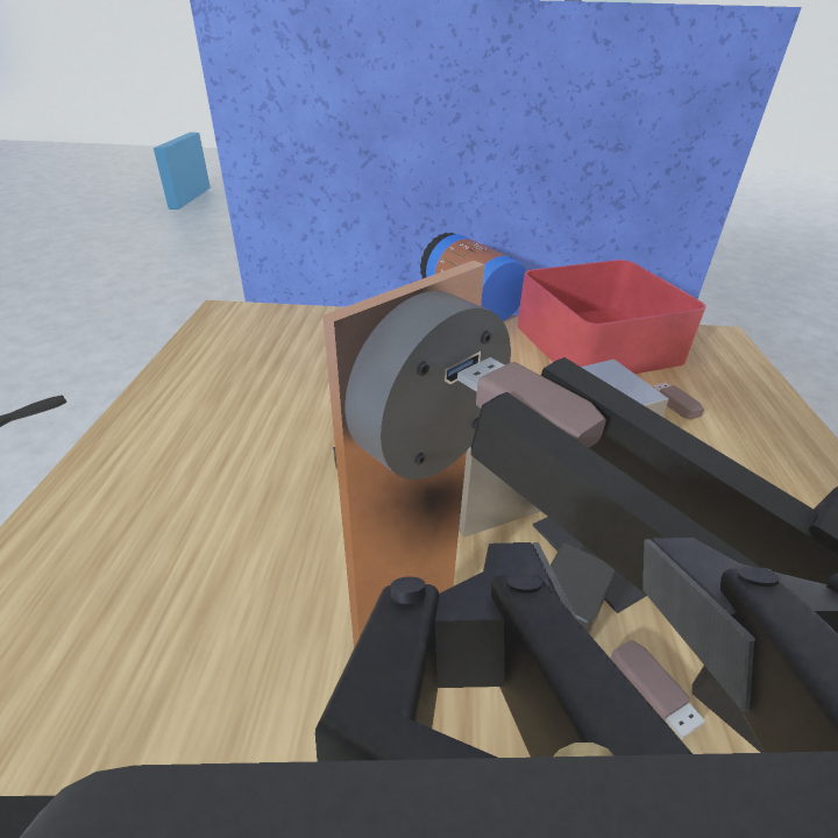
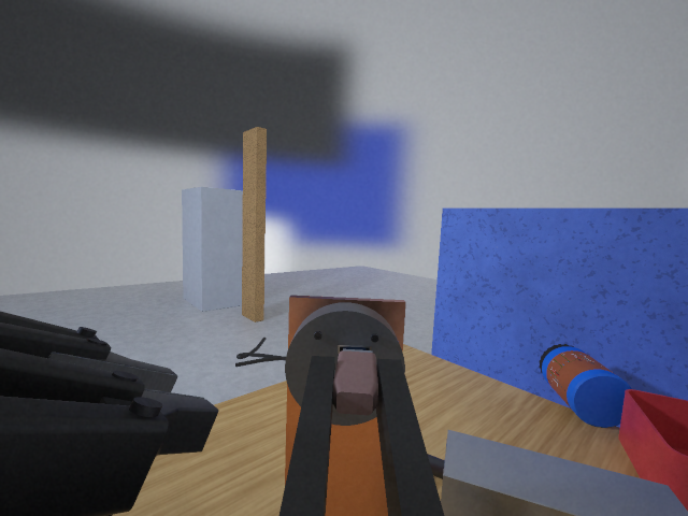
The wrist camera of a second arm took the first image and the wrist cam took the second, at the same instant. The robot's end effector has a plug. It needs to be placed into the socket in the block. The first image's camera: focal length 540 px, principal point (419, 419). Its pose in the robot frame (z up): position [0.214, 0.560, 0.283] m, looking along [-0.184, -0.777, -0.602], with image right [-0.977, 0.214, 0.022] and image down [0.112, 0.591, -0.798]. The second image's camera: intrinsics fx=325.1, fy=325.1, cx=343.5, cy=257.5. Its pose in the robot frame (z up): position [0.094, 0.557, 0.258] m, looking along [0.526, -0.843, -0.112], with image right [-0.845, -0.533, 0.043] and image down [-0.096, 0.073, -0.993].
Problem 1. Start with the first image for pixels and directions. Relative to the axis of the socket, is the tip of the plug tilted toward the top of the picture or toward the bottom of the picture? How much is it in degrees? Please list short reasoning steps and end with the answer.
Tip at (473, 370)
30 mm back along its center line: (551, 416)
If it were straight, that would be at (555, 413)
The difference has a component of 4.0 px toward the bottom of the picture
At about 3.68 px/mm, that's 4.0 / 3.68 = 1.1 mm
Its back end leans asin(1.1 / 30) = 2° that way, so its tip points toward the top of the picture
Final answer: 2° up

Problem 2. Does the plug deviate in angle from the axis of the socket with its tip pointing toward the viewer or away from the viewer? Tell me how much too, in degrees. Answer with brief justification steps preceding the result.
Tip at (473, 370)
30 mm back along its center line: (551, 416)
If it were straight, that would be at (555, 413)
The difference has a component of 1.8 px toward the viewer
At about 1.43 px/mm, that's 1.8 / 1.43 = 1.3 mm
Its back end leans asin(1.3 / 30) = 2° that way, so its tip points away from the viewer
Final answer: 2° away

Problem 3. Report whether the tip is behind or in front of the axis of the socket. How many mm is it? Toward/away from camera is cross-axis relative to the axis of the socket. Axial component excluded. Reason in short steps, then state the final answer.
The first image: tip at (473, 370), socket at (462, 369)
The second image: tip at (357, 354), socket at (354, 352)
Let g be the gap along the axis, d the offset away from the first image's camera, and s the offset downward in the first image
s ≈ -1.1 mm
In the first image it looks 3.1 mm out along the axis: 0.84 g + 0.55 d = 3.1
In the second image it looks 1.3 mm across the axis (right is positive): 0.72 d - 0.7 s = 1.3
Solving: g = 3.2 mm, d = 0.7 mm
Final answer: 0.7 mm behind
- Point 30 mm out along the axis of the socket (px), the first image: (543, 411)
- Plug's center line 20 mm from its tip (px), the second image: (356, 373)
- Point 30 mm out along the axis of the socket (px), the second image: (356, 382)
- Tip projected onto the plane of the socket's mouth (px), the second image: (357, 351)
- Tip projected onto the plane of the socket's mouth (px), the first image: (465, 366)
